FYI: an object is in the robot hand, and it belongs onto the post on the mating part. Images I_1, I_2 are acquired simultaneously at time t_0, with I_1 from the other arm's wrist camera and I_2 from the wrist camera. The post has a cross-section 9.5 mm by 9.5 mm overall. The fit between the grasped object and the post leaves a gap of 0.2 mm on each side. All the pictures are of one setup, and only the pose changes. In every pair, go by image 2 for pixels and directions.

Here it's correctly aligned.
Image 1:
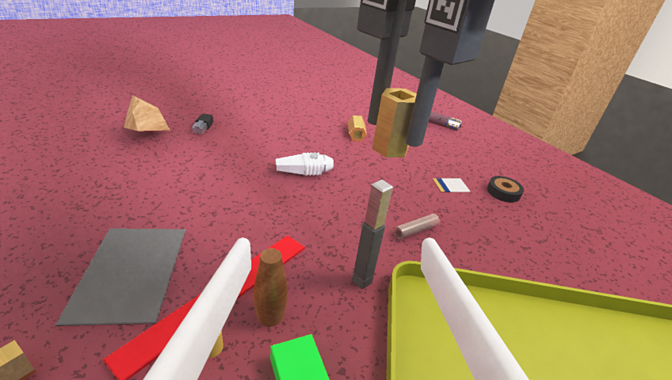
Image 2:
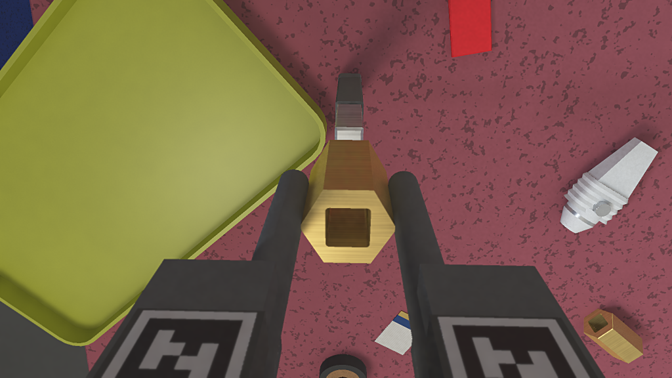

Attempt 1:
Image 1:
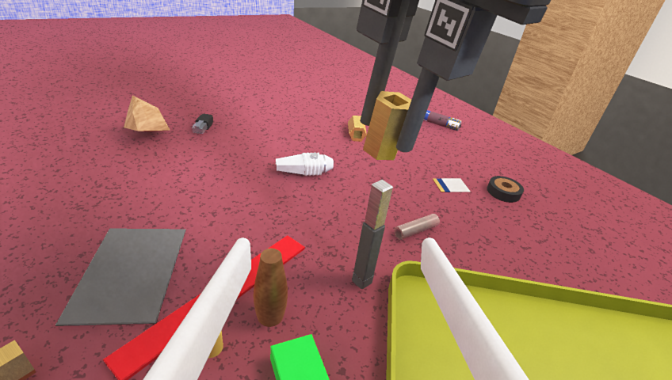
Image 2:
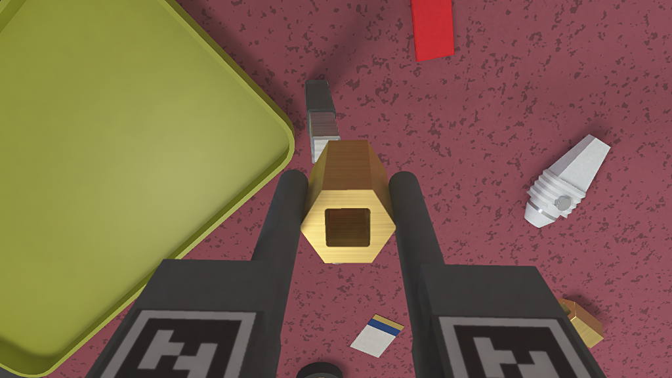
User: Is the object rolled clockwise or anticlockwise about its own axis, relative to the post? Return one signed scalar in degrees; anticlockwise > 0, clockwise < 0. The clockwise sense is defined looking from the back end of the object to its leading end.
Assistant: 1.5
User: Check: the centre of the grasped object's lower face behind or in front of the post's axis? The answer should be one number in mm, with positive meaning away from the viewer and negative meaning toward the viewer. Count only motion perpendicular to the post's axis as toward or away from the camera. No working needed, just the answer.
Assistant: -1
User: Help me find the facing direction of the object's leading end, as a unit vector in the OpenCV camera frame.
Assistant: [0.03, -0.44, 0.90]

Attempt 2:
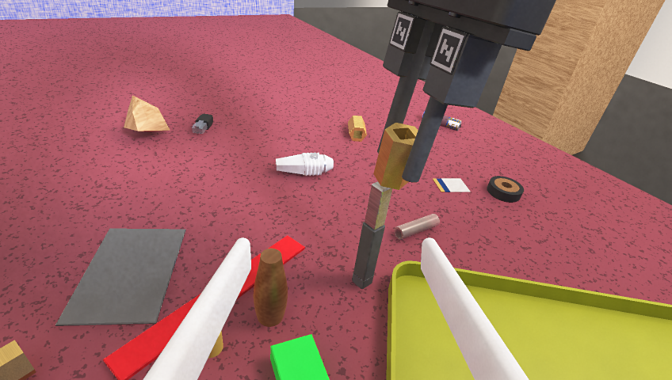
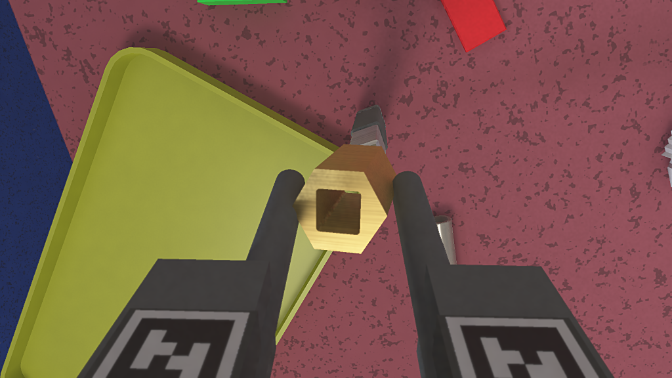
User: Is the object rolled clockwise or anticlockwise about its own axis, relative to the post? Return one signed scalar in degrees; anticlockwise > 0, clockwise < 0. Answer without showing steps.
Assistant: -20.8
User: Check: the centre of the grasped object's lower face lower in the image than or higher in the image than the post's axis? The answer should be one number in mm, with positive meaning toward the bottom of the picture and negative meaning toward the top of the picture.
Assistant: 4
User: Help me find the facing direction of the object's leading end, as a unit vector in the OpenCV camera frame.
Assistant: [0.21, -0.27, 0.94]
